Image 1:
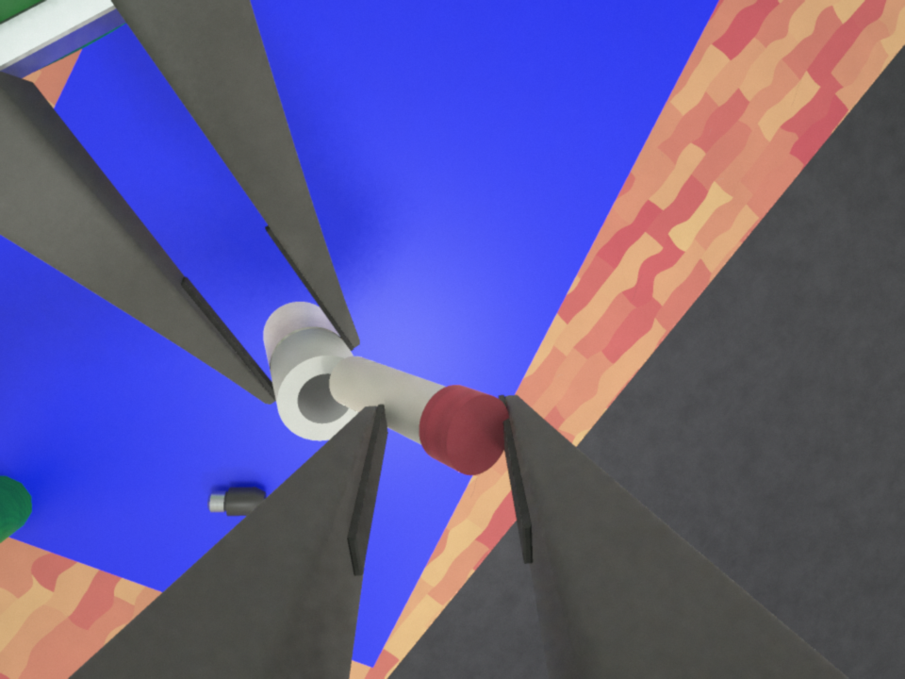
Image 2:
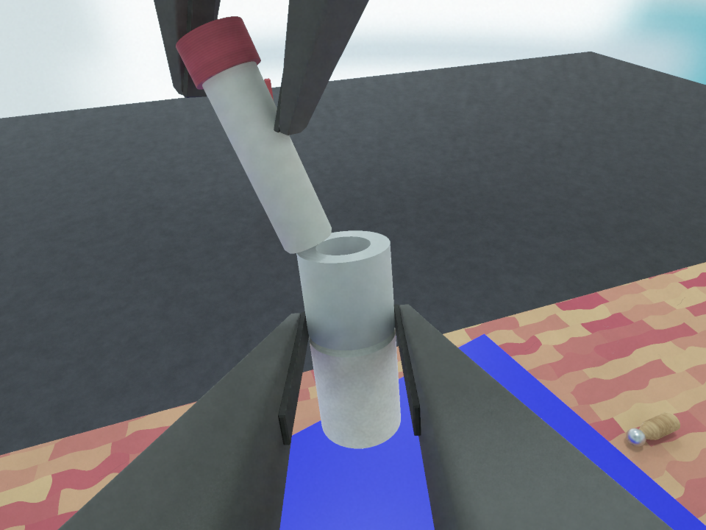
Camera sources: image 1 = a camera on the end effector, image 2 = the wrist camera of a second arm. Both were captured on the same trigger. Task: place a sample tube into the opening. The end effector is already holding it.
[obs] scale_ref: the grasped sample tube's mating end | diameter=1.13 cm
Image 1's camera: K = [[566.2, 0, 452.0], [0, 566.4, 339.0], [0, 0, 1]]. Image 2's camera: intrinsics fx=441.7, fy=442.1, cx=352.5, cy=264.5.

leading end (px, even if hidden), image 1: (350, 379)
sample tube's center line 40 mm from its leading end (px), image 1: (462, 427)
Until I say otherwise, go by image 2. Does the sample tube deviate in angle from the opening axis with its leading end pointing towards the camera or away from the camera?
towards
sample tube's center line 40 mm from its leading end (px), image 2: (221, 57)
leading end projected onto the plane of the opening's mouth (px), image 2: (310, 249)
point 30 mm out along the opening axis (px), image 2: (328, 102)
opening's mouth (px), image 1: (325, 398)
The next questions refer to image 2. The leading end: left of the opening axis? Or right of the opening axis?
left
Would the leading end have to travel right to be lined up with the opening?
yes
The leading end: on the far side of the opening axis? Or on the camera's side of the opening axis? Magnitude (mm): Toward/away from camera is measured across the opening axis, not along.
camera's side, 0.5 mm
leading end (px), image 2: (309, 242)
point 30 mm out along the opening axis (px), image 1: (352, 465)
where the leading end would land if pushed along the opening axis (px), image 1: (348, 377)
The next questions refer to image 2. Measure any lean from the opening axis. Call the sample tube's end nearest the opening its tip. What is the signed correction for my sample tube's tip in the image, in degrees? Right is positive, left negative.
-18°
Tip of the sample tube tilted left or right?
Right
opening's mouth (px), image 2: (343, 245)
